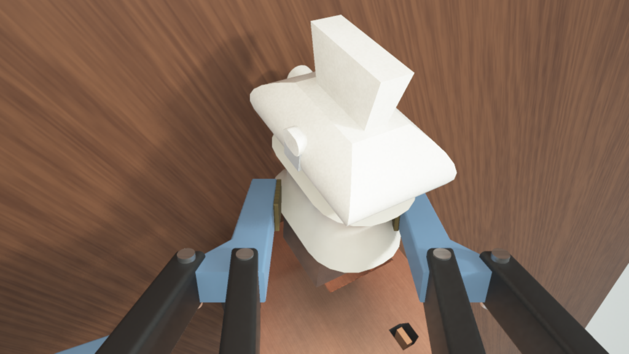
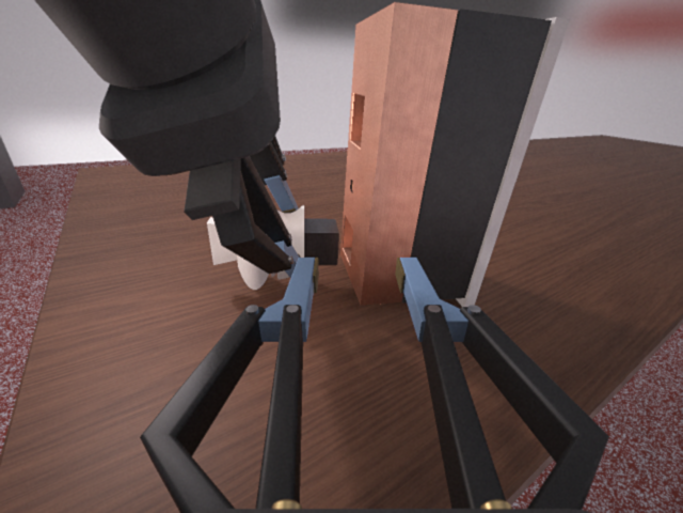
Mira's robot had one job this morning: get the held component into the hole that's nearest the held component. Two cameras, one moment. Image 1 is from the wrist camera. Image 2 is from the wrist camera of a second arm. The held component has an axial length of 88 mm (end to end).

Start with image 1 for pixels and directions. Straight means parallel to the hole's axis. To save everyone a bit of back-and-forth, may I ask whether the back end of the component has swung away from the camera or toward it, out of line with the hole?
Away
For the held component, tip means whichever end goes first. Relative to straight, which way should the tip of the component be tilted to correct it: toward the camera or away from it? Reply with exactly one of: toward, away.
away
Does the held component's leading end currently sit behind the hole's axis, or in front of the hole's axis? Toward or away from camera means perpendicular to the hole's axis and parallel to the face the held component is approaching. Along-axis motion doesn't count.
In front
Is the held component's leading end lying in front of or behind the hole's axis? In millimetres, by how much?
8.6 mm in front
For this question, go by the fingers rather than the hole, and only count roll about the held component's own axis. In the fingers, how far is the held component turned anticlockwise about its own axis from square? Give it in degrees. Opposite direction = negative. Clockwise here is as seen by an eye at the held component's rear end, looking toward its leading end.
30
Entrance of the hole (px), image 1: (342, 248)
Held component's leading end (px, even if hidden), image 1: (327, 250)
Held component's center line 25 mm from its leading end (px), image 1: (333, 208)
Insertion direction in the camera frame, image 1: [0.00, 0.68, 0.73]
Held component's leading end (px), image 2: (336, 241)
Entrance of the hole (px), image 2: (347, 239)
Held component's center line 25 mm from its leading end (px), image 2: (302, 241)
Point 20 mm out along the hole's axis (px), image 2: (321, 240)
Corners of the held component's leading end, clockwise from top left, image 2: (335, 220), (339, 233), (337, 264), (334, 248)
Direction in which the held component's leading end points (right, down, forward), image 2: [0.99, -0.01, 0.14]
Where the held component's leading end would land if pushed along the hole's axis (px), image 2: (350, 241)
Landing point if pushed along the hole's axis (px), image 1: (326, 264)
